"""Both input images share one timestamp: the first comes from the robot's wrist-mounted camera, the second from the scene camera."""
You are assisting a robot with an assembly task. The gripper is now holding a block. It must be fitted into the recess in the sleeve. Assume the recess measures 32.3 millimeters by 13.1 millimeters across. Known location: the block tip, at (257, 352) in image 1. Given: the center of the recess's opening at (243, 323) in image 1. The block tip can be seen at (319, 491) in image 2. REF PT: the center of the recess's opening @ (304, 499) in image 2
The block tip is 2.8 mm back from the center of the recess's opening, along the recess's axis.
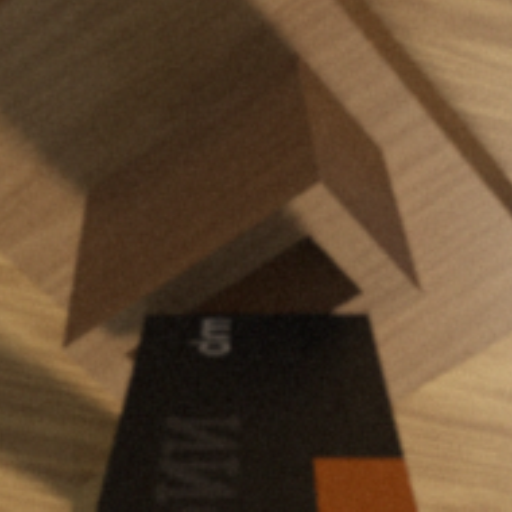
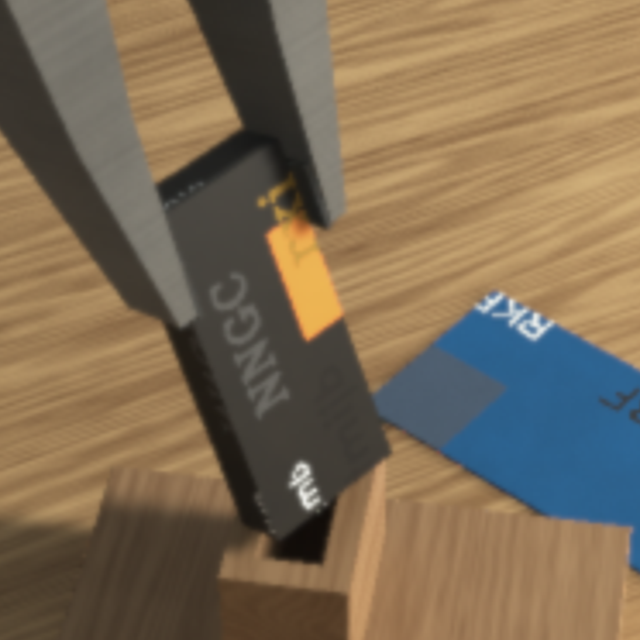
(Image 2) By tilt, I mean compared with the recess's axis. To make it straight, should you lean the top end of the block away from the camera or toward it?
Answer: toward
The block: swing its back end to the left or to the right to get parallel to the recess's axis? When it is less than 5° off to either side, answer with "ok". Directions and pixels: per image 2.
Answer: right
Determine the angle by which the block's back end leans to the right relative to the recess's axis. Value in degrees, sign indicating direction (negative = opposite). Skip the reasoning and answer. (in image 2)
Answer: -16
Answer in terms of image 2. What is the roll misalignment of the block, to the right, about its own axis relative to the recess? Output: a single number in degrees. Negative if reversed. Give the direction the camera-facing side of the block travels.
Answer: -38
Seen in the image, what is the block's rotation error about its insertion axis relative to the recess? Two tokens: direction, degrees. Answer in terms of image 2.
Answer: clockwise 38
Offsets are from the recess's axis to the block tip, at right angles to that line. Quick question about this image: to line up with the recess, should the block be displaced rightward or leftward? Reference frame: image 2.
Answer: It should be displaced leftward.
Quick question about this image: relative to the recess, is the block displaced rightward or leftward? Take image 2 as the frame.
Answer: It's displaced rightward.
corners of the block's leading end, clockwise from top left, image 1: (151, 316), (363, 315), (363, 389), (150, 390)
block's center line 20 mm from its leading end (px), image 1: (257, 438)
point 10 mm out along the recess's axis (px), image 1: (246, 385)
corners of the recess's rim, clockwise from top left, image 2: (285, 436), (350, 443), (323, 565), (255, 557)
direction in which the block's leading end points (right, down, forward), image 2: [0.31, 0.86, 0.40]
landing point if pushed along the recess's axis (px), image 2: (319, 501)
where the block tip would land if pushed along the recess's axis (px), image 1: (256, 336)
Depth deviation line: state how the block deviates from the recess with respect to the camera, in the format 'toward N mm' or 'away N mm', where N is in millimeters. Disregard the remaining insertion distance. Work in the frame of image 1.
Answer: away 2.5 mm
